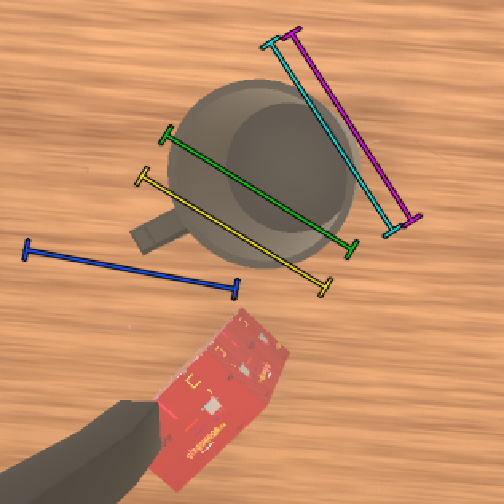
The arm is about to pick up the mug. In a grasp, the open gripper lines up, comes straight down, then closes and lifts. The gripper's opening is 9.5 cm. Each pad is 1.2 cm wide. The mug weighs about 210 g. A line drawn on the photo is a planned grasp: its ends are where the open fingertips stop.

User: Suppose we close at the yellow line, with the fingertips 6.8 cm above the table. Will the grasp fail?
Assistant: No.
